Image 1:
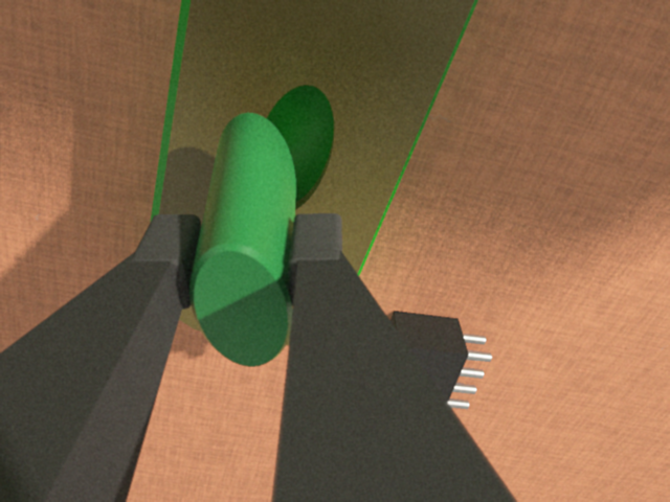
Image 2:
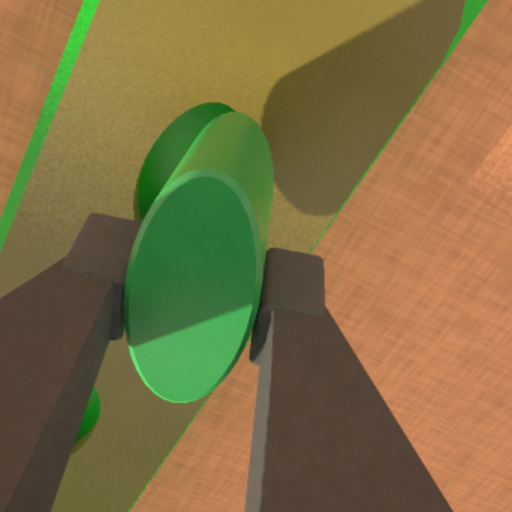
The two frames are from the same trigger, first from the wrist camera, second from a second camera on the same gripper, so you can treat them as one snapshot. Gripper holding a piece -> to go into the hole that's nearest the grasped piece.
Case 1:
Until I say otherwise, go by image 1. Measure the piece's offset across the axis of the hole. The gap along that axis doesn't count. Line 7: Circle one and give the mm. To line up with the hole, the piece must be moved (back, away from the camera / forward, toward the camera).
Forward, toward the camera, 3.0 mm
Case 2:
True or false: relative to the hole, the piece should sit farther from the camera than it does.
False
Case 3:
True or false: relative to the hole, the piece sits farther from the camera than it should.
True
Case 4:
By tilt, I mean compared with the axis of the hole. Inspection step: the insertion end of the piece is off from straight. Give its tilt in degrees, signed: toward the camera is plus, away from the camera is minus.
10°
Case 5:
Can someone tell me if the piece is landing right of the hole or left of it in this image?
It's landing left of it.
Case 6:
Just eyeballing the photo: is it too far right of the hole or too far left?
It's too far left.
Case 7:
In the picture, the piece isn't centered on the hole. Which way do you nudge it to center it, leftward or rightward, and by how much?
Rightward, 6.4 mm
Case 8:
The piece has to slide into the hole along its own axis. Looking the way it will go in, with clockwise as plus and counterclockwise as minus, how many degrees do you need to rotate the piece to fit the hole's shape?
+18°
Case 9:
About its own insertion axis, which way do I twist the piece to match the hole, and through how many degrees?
Clockwise, through 18 degrees.
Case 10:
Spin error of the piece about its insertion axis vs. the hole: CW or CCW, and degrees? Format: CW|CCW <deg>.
CCW 18
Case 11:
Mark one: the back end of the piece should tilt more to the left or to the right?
left
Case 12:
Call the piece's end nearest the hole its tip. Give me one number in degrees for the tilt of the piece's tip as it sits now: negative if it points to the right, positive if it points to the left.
+4°
